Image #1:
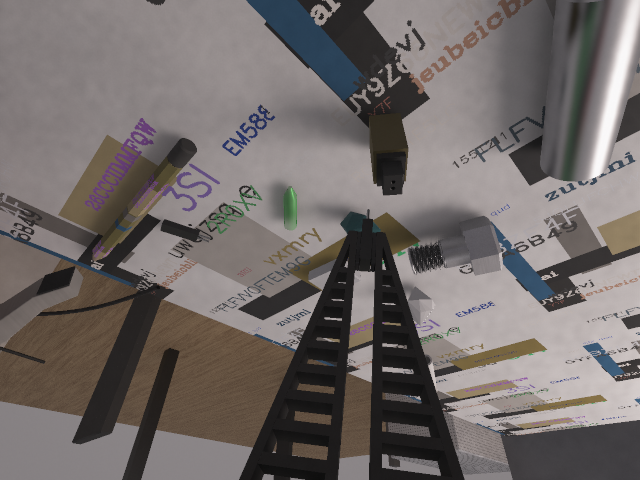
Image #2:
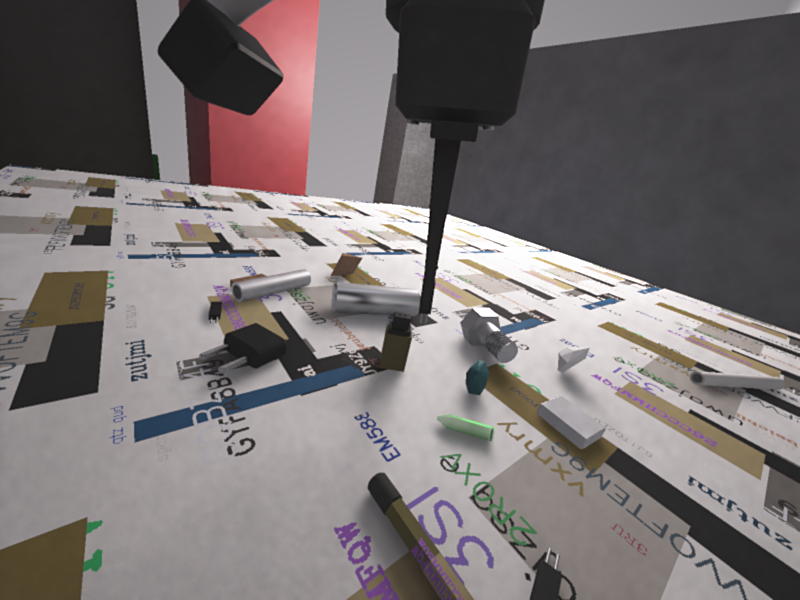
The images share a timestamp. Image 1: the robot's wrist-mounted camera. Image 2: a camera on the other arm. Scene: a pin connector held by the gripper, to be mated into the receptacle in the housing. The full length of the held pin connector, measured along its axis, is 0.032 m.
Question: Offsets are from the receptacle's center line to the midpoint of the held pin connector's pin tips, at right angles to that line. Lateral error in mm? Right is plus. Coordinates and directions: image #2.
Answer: 15 mm
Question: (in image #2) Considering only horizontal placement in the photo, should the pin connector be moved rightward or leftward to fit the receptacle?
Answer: It should be moved leftward.
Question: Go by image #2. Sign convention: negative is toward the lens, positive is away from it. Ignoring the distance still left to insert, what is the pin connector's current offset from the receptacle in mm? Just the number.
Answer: -9
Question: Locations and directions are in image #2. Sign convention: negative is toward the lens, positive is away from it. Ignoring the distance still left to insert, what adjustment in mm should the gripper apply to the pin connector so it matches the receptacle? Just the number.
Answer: 9
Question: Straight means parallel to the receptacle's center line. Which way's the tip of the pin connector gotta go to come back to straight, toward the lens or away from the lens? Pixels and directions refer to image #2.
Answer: Toward
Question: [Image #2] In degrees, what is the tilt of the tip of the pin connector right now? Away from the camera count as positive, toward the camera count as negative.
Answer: +6°
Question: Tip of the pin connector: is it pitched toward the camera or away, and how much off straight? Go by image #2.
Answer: Away, 6°
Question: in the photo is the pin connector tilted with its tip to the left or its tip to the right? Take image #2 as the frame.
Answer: right
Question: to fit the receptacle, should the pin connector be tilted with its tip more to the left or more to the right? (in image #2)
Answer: left
